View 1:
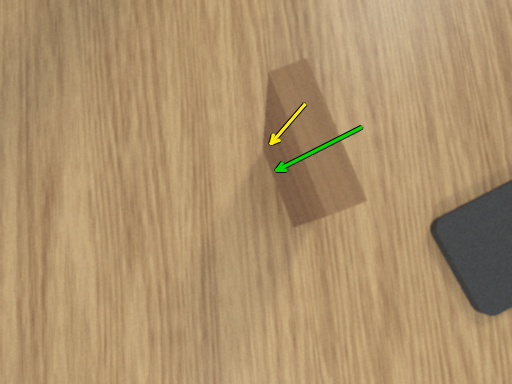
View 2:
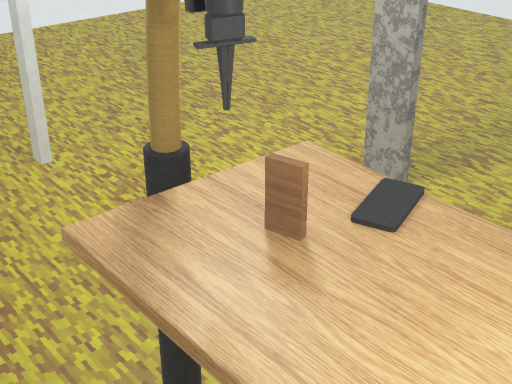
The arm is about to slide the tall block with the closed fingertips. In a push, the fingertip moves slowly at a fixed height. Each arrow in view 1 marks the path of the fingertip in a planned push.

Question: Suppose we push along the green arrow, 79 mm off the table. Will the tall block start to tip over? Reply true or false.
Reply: true
